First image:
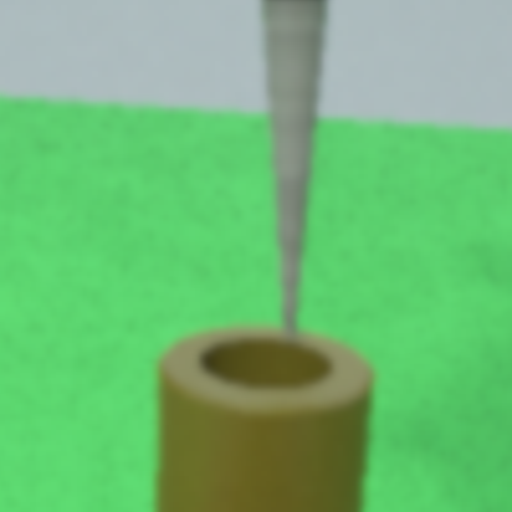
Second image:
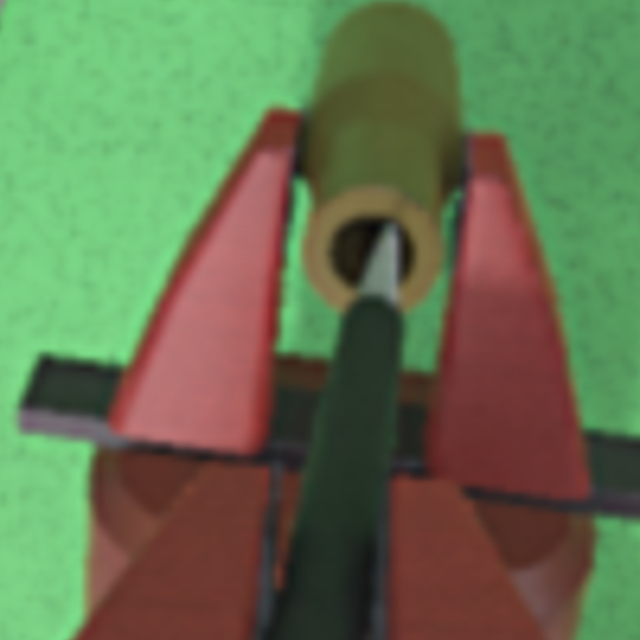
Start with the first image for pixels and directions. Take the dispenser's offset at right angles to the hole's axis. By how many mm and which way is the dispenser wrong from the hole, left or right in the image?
1.9 mm right
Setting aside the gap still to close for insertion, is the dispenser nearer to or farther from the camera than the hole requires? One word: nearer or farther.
farther
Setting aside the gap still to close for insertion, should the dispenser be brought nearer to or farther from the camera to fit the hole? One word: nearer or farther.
nearer
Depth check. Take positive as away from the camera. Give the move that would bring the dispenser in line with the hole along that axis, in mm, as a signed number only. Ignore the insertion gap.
-4.2
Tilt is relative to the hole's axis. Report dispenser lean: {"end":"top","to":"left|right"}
{"end":"top","to":"left"}
